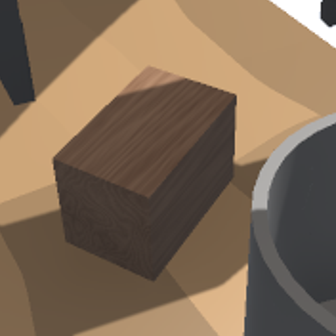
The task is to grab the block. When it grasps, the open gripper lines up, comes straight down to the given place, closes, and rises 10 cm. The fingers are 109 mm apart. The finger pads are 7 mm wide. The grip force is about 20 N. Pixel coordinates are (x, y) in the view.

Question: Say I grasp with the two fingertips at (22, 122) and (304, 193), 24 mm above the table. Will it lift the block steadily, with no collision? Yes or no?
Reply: Yes
